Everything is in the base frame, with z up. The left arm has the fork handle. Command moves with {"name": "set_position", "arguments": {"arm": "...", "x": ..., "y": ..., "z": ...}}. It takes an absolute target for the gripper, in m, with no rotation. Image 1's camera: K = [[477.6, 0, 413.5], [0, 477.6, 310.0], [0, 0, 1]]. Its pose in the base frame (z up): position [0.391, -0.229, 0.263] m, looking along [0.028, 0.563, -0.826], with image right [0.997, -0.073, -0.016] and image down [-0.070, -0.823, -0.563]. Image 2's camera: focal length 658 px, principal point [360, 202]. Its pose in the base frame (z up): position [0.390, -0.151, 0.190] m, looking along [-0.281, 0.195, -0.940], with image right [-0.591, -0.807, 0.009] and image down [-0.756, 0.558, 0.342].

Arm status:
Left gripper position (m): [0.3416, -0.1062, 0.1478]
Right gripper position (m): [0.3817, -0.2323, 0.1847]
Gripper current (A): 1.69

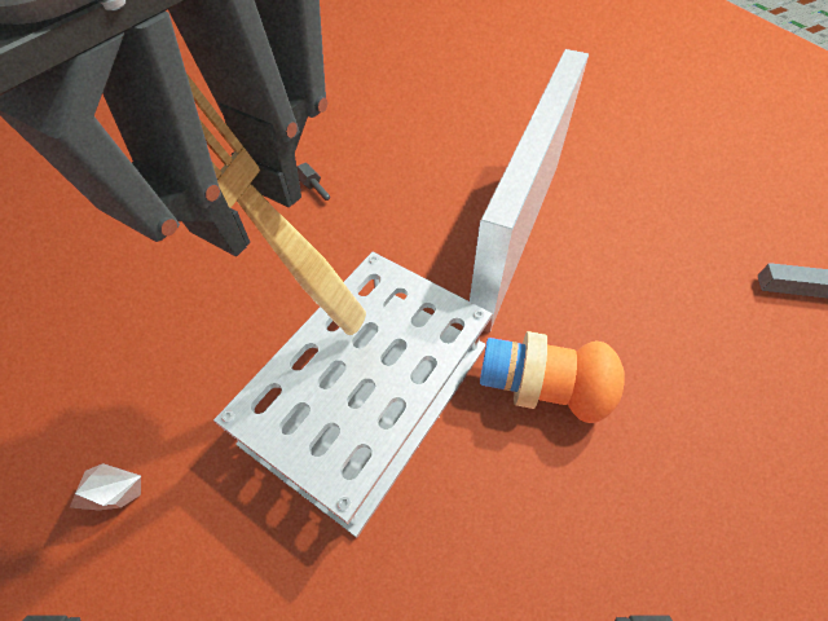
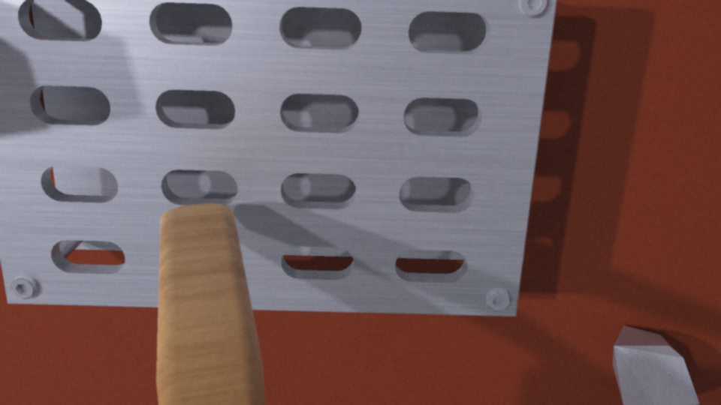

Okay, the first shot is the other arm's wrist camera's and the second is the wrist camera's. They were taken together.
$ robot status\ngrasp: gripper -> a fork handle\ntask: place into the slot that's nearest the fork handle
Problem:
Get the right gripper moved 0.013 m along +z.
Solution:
{"name": "set_position", "arguments": {"arm": "right", "x": 0.3817, "y": -0.2323, "z": 0.1977}}
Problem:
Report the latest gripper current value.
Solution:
1.69 A
